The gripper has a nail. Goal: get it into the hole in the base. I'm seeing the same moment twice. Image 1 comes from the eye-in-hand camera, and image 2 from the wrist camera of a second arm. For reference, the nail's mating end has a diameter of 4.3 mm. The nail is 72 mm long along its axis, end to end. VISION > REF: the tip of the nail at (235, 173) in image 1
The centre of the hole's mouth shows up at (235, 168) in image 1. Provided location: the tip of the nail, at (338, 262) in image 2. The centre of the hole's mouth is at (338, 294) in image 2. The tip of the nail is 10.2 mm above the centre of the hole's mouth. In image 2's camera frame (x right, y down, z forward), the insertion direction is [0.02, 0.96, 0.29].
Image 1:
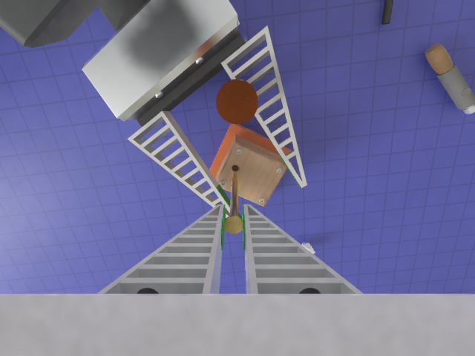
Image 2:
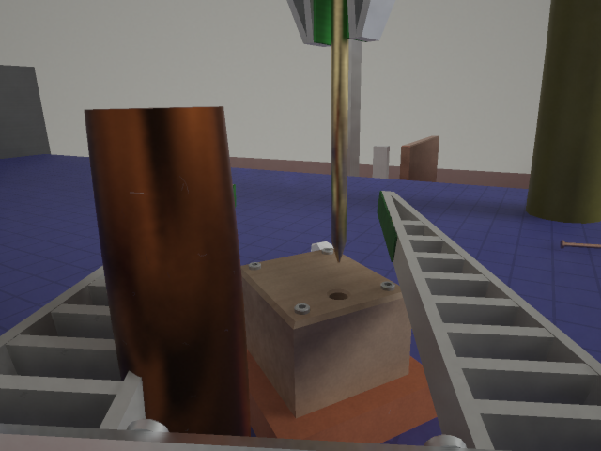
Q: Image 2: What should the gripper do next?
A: It's lined up and straight, so push it straight in.
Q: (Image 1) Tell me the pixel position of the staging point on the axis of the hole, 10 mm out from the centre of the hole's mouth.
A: (235, 172)
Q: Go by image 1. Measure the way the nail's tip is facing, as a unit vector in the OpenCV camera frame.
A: [0.00, -0.36, 0.93]
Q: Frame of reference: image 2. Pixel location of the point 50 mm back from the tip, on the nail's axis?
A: (339, 79)
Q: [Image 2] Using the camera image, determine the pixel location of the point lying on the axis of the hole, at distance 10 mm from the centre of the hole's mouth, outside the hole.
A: (338, 262)
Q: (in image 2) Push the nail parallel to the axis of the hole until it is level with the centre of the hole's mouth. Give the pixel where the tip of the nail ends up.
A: (338, 294)
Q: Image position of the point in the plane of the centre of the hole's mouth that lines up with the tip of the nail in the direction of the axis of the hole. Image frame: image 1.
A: (235, 168)
